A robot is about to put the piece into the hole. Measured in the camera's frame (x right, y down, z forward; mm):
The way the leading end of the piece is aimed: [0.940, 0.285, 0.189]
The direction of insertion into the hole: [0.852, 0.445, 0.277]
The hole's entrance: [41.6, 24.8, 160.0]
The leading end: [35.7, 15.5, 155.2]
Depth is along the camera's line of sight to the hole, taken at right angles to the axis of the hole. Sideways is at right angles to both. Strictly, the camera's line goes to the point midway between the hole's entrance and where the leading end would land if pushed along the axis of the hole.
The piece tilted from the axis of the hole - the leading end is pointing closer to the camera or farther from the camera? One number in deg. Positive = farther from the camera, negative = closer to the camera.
-5.0
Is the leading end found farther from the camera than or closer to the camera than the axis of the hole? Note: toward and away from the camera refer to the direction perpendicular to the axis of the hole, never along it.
closer
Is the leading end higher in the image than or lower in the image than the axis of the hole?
higher
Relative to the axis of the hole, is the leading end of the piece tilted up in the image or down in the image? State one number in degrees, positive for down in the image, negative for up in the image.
-10.5
